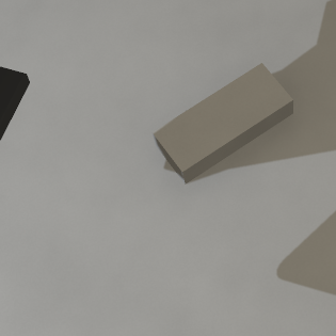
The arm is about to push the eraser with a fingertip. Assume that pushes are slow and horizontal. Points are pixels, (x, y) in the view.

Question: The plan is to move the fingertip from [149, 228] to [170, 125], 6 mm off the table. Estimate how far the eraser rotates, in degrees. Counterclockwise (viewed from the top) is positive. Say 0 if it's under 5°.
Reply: -24
